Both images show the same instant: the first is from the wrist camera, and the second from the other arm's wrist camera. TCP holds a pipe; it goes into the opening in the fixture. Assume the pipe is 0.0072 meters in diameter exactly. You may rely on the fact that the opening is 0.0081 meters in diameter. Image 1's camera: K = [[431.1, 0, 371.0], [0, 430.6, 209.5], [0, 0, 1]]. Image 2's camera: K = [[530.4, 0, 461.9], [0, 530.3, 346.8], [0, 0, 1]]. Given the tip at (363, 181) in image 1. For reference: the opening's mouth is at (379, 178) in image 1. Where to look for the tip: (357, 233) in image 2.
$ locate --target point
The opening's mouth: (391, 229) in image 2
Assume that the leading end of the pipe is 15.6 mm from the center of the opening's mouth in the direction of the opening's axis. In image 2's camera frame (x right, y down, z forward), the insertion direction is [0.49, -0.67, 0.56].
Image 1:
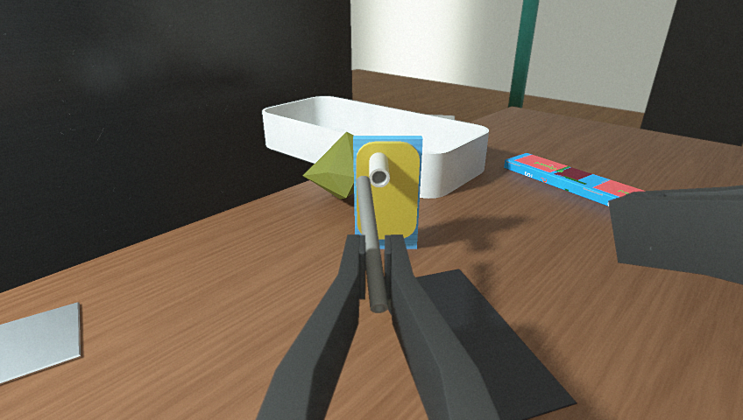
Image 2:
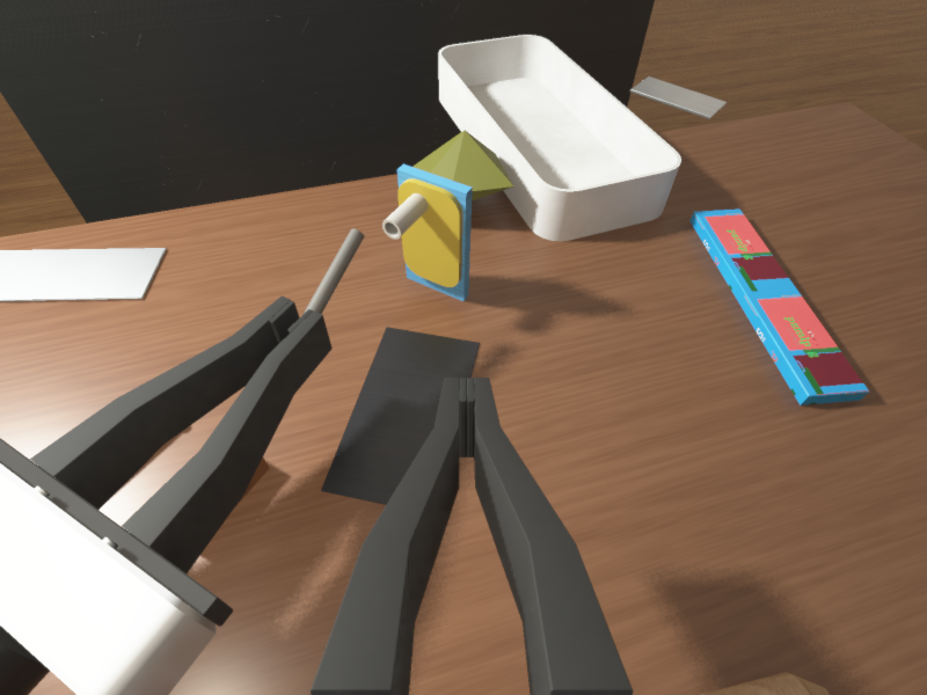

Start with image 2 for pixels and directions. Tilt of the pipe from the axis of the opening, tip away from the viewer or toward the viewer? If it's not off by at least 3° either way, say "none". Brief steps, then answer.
If it were straight, the pipe would be seen about 55° from end-on
It's seen about 66° from end-on
Its tail end leans 66 - 55 = 11° away from the viewer, so its tip points toward the viewer
=> toward
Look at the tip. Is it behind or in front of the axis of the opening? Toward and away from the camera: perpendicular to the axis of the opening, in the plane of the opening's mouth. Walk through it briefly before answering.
Image 2: tip at (357, 233), opening at (391, 229)
Image 1: tip at (363, 181), opening at (379, 178)
Let g be the gap along the axis, d the offset away from image 2's camera, and s the offset downward in image 2
s ≈ -9.8 mm
In image 2 it looks 13.3 mm out along the axis: 0.79 g + 0.62 d + 0.01 s = 13.3
In image 1 it looks -8.4 mm across the axis (right is positive): -0.68 d + 0.74 s = -8.4
Solving: g = 15.6 mm, d = 1.7 mm
=> behind
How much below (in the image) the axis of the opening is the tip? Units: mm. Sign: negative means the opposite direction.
-9.8
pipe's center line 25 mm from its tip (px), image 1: (367, 215)
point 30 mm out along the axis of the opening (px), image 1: (380, 201)
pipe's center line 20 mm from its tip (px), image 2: (338, 266)
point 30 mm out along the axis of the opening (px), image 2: (355, 263)
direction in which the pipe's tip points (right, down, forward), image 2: [0.39, -0.87, 0.31]
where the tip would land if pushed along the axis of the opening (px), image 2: (376, 216)
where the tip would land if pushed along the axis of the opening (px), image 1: (363, 169)
